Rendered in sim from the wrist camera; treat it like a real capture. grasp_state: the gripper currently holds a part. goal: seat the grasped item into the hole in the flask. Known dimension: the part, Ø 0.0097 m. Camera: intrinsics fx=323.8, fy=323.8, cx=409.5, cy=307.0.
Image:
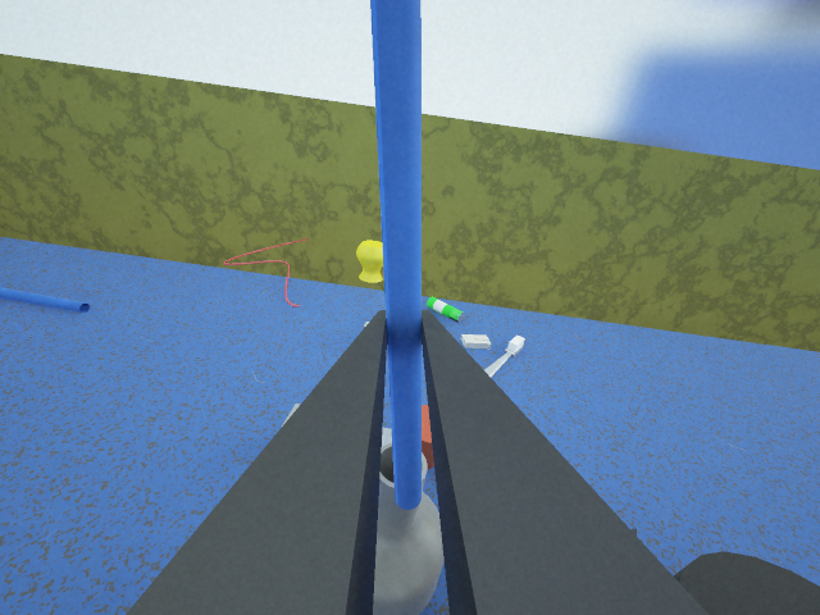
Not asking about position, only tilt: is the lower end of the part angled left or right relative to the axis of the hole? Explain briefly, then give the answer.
Lower end at (408, 496)
50 mm back along its center line: (405, 384)
If it were straight, that would be at (429, 390)
The difference has a component of 24.5 px left
At about 3.36 px/mm, that's 24.5 / 3.36 = 7.3 mm
Its back end leans asin(7.3 / 50) = 8° that way, so its lower end points right
Answer: right
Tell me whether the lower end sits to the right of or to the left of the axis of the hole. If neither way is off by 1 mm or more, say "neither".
right
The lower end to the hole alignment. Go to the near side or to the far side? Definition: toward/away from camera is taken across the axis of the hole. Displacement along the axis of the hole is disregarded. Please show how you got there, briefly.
Lower end at (408, 496), hole at (400, 463)
Gap along the axis ≈ 0.9 mm
Pushed straight in, it lands at (407, 498)
Its miss has a component of 32.4 px to the near side
Scale that way ≈ 2.38 px/mm
Offset = 32.4 / 2.38 = 13.6 mm
Answer: far side
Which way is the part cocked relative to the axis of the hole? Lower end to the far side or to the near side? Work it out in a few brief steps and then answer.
Lower end at (408, 496)
50 mm back along its center line: (405, 384)
If it were straight, that would be at (429, 390)
The difference has a component of 3.1 px to the far side
At about 2.2 px/mm, that's 3.1 / 2.2 = 1.4 mm
Its back end leans asin(1.4 / 50) = 2° that way, so its lower end points to the near side
Answer: near side
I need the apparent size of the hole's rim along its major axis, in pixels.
45 px
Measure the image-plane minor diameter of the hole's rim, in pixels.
39 px
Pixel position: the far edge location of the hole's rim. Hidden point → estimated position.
(404, 445)
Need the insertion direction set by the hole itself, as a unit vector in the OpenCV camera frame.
[-0.13, 0.89, 0.44]
